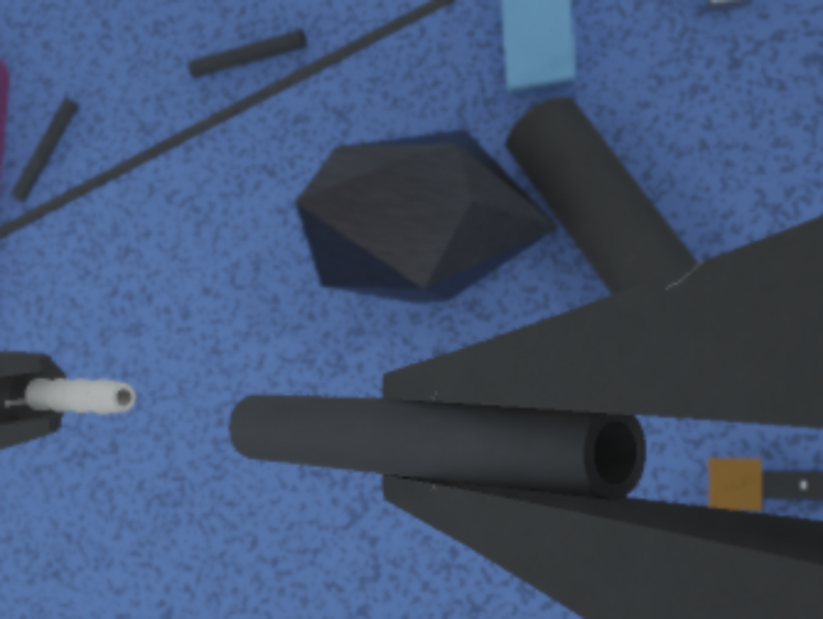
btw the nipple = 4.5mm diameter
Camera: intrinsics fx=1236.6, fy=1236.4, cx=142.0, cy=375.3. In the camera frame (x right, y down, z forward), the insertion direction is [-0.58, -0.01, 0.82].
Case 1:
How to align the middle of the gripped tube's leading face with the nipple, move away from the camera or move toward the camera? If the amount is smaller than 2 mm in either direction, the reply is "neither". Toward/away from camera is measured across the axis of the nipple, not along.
neither
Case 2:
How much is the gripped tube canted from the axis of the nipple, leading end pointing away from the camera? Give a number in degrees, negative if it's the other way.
5
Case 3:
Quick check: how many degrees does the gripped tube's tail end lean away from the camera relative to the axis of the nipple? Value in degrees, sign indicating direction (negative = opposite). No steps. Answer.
-5
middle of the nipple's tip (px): x=123, y=397
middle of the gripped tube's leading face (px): x=254, y=426
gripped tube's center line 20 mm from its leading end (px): x=375, y=435
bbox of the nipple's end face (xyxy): [112, 383, 135, 411]
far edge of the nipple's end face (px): x=135, y=398
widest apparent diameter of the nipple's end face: 28 px
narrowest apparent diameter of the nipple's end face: 23 px
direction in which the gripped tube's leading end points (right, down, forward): [-0.51, -0.01, 0.86]
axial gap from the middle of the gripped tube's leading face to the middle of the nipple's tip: 24 mm
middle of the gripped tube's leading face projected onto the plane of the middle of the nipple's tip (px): x=129, y=418
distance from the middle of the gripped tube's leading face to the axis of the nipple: 3 mm
